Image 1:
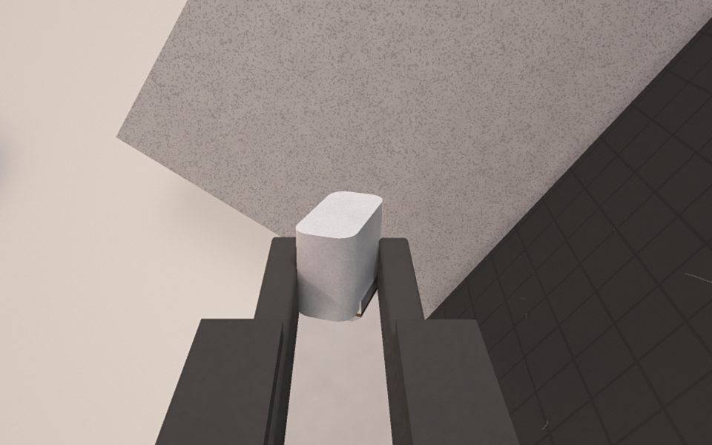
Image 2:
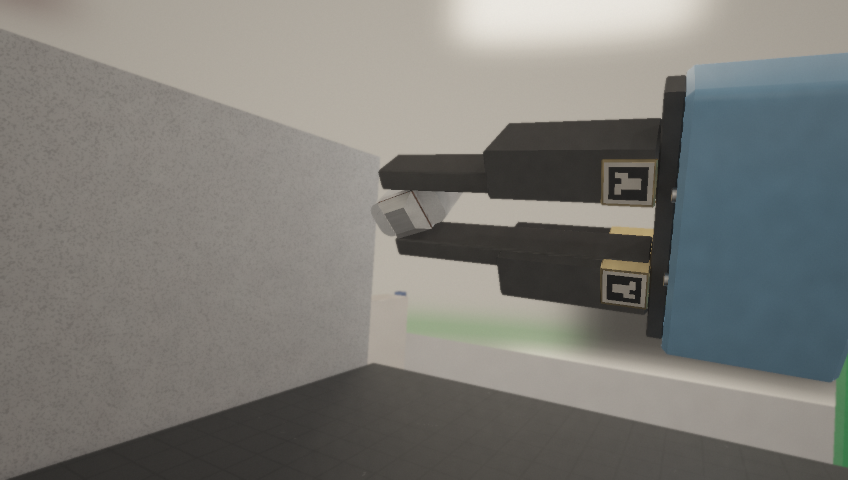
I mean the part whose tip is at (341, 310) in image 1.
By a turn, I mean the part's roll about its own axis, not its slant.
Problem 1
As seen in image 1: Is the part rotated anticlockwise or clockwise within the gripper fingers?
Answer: Clockwise
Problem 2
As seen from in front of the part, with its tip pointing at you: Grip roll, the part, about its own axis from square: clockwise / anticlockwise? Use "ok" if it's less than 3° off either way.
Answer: Anticlockwise
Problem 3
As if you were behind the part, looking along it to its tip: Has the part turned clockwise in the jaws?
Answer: Yes
